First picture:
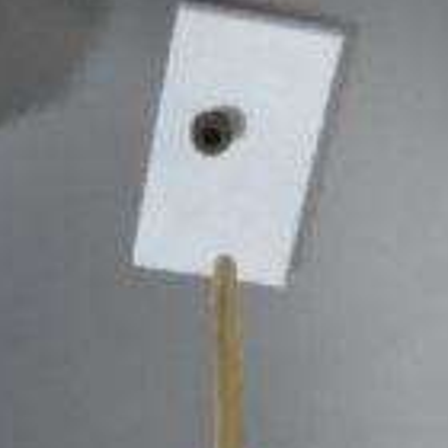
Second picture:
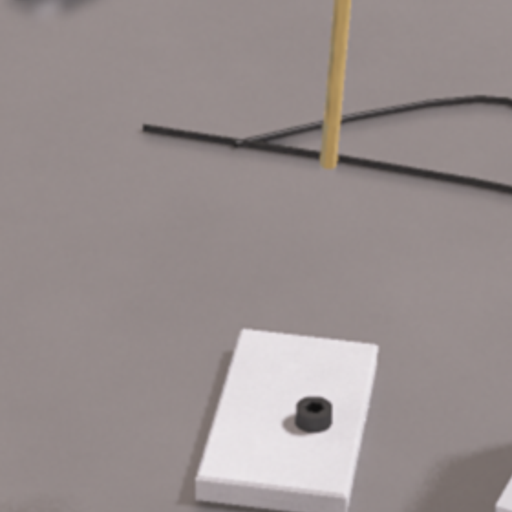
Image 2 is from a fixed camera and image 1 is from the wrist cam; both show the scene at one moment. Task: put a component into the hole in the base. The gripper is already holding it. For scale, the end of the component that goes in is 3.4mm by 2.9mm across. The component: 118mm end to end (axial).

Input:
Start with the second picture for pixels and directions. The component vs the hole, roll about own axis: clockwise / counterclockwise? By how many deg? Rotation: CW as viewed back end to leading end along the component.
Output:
Unclear from this view: somewhere between 7 deg clockwise and 38 deg counterclockwise. A closer look or another angle would help.
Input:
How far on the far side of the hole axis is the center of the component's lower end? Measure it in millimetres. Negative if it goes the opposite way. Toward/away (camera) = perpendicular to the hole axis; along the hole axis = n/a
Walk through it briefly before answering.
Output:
The second picture: leading end at [328, 166], hole at [314, 406]
The first picture: leading end at [225, 263], hole at [211, 136]
Let g be the gap along the axis, d the offset away from the second picture's camera, and s the offset to the right in the second picture
s ≈ 0.2 mm
In the second picture it looks 47.9 mm out along the axis: 0.79 g + 0.61 d = 47.9
In the first picture it looks 18.3 mm out along the axis: 0.33 g + 0.93 d - 0.15 s = 18.3
Solving: g = 62.6 mm, d = -2.5 mm
So: -2.5
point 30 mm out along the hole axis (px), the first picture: [217, 195]
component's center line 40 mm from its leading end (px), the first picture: [229, 421]
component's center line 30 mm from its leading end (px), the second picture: [339, 31]
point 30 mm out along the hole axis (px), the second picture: [320, 292]
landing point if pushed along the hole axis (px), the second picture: [315, 414]
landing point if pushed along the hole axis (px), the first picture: [211, 123]
